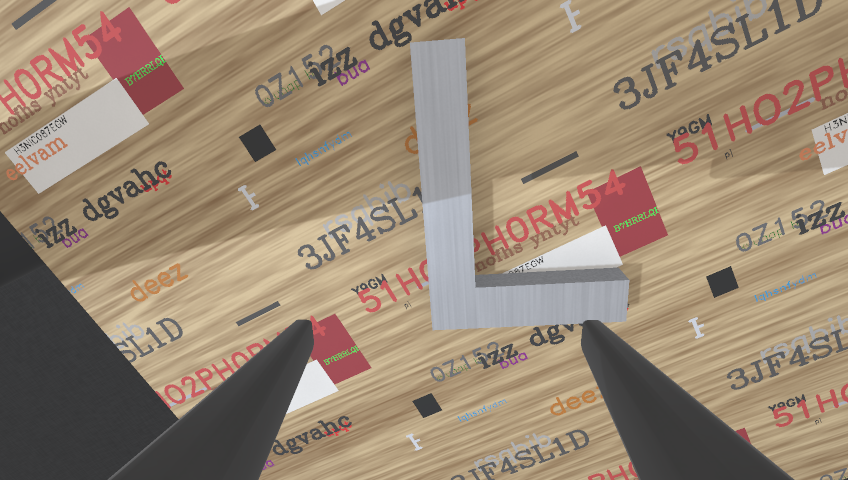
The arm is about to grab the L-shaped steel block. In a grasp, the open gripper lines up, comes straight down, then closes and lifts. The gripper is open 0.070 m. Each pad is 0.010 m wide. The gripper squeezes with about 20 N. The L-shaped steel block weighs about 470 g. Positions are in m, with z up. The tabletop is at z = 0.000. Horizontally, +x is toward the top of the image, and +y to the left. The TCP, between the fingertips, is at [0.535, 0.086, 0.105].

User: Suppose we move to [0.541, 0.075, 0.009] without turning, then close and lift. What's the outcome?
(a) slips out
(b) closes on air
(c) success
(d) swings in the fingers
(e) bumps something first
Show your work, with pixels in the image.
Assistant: Open fingertips: [391, 208] and [549, 206]
Their height above the table: 0.009 m
Way in: clear.
The fingers overlap it by 0.005 m from their tips.
Width at the pads: 0.021 m
Once gripped, the pads press on it head-on.
Weight: about 470 g
Center of mass: [484, 233], 0.021 m horizontally from the middle of where it's gripped
The pads can hold that.
Answer: c

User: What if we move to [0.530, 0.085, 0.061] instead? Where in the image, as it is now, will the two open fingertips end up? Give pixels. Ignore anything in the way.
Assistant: [348, 278] and [548, 277]

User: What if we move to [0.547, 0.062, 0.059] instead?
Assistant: [414, 233] and [620, 231]

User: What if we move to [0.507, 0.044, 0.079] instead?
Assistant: [465, 365] and [680, 366]

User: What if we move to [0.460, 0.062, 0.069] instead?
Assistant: [415, 453] and [599, 456]
